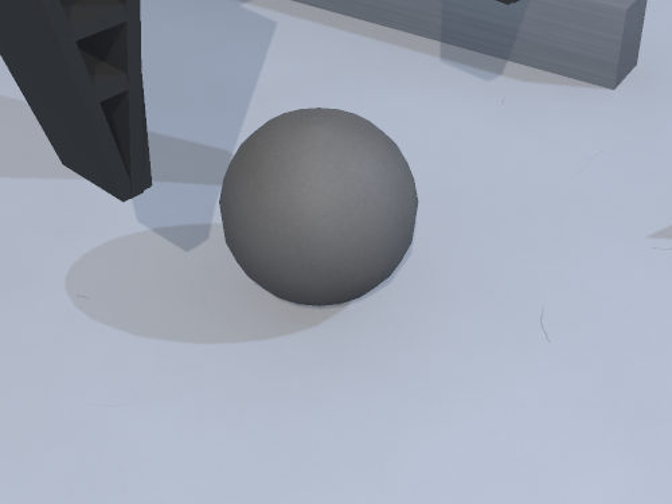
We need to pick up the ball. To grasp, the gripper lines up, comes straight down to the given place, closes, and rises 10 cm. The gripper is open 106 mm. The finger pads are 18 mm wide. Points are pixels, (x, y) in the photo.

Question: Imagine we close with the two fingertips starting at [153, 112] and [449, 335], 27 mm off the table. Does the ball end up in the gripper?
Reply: Yes.
